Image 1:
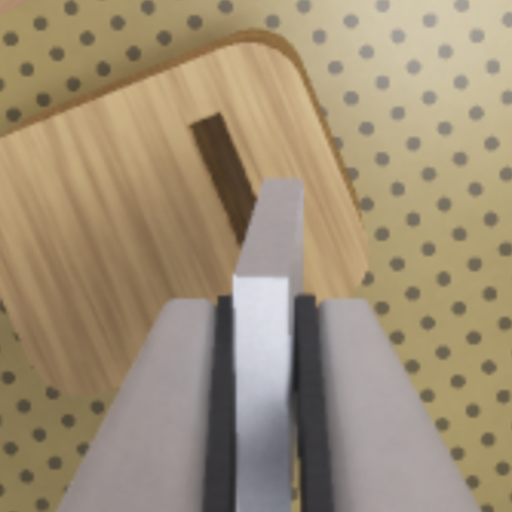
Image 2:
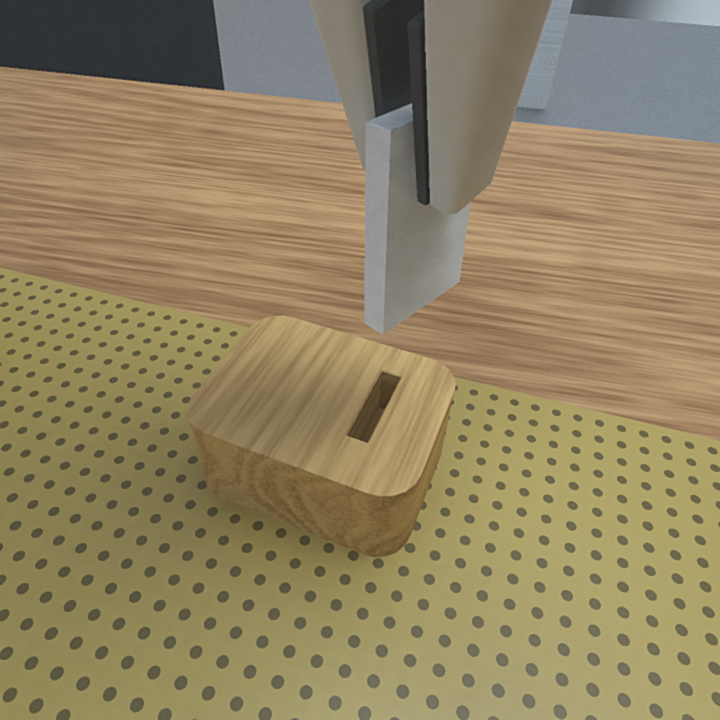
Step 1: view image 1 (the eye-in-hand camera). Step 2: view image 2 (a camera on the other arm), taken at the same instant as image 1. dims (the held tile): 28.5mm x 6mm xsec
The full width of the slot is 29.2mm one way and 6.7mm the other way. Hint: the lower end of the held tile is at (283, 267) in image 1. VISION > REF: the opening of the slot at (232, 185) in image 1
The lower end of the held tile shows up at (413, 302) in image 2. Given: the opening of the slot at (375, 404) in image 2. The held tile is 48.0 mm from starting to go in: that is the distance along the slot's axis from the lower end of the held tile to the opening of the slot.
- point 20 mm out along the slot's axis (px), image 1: (224, 210)
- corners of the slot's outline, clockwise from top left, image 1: (189, 125), (219, 112), (275, 244), (244, 256)
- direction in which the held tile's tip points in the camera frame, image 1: [0.08, -0.11, 0.99]
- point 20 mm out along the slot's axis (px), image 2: (378, 358)
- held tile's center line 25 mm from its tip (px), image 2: (421, 208)
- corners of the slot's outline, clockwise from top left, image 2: (381, 370), (401, 376), (368, 442), (346, 434)
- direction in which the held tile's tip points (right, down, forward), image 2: [0.00, 0.73, 0.69]
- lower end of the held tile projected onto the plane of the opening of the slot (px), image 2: (398, 427)
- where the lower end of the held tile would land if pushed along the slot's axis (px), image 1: (287, 193)
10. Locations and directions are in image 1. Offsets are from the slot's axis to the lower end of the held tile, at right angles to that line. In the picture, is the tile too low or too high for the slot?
It's too low in the picture.
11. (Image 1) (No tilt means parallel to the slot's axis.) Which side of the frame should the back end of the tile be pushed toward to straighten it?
Right
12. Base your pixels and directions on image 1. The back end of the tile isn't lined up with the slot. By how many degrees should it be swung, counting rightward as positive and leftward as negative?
+2°
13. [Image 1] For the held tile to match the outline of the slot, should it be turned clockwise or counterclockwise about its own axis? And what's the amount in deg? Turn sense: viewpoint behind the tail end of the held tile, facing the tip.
counterclockwise, 22°
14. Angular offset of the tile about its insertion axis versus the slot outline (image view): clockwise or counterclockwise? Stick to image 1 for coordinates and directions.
clockwise
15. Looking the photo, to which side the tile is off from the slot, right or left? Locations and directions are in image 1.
Right
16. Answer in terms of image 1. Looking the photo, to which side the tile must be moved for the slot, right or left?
Left
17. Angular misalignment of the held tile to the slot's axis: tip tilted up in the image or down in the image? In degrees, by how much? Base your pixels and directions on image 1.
0°
